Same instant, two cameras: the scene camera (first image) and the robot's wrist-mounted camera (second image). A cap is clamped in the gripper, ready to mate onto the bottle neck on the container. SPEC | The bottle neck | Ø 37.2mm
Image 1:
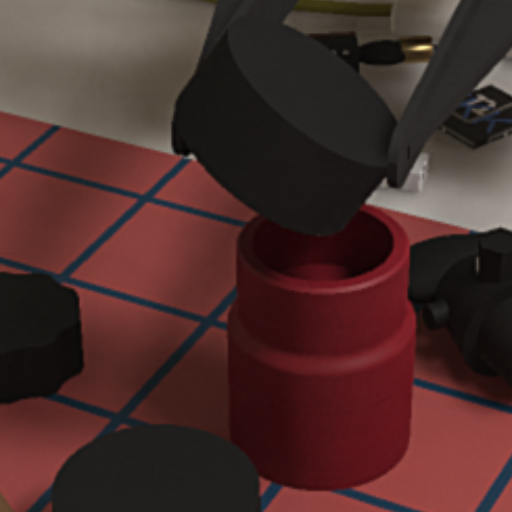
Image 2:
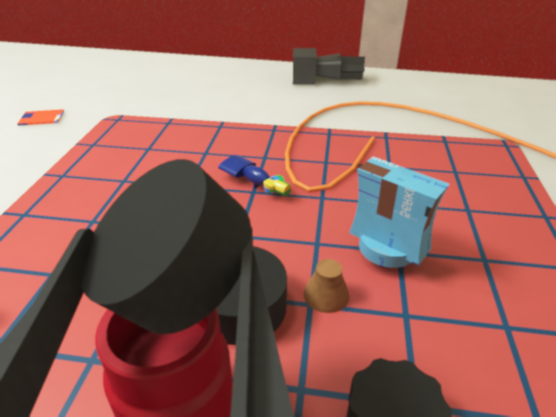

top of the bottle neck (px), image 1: (322, 241)
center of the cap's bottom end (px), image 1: (262, 160)
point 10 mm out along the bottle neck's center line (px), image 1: (323, 201)
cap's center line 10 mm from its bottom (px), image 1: (290, 125)
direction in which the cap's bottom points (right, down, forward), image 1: [-0.53, 0.64, 0.55]
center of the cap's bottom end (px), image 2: (190, 261)
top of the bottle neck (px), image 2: (157, 323)
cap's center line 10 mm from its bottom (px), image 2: (166, 243)
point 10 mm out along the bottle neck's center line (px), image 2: (152, 301)
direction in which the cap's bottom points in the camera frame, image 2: [0.55, 0.54, 0.64]
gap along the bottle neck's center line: 20.9 mm
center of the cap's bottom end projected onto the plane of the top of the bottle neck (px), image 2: (197, 309)
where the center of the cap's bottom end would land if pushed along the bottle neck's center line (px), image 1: (263, 246)
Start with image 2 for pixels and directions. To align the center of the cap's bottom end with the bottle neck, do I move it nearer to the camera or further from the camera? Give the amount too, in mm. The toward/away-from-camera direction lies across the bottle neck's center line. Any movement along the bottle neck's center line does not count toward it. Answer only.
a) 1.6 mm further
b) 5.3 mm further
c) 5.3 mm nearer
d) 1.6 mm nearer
d
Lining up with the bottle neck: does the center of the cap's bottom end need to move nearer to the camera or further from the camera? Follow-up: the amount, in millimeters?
1.6 mm nearer
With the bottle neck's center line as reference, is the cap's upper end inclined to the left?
yes
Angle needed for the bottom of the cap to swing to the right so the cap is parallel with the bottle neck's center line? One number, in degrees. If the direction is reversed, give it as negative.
-35
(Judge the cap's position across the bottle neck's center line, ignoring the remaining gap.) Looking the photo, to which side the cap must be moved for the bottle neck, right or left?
Left
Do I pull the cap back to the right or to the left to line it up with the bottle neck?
left
